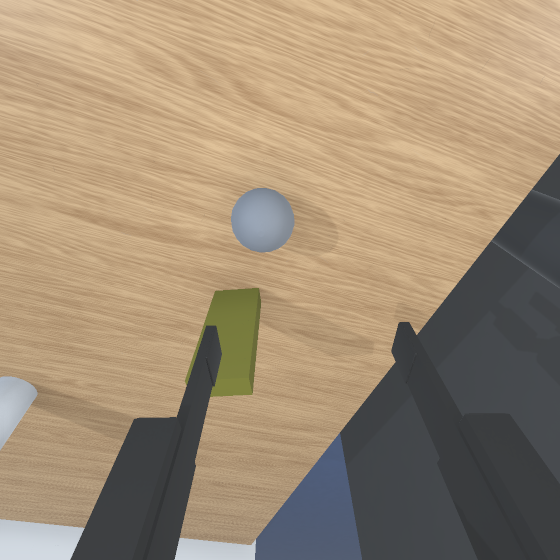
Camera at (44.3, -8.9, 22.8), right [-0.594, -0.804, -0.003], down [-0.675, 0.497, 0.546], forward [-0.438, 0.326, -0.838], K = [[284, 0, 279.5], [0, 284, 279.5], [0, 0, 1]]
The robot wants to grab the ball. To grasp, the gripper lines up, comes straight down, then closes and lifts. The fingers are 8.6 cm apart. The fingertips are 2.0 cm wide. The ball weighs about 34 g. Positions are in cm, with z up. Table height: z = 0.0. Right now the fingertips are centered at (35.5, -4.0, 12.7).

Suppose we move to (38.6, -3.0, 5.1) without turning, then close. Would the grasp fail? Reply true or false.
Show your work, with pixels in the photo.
Open fingertips: (197, 238) and (323, 235)
Their height above the table: 5.1 cm
Way in: clear.
Between the pads: nothing. They close 0.3 cm short of it.
Answer: true
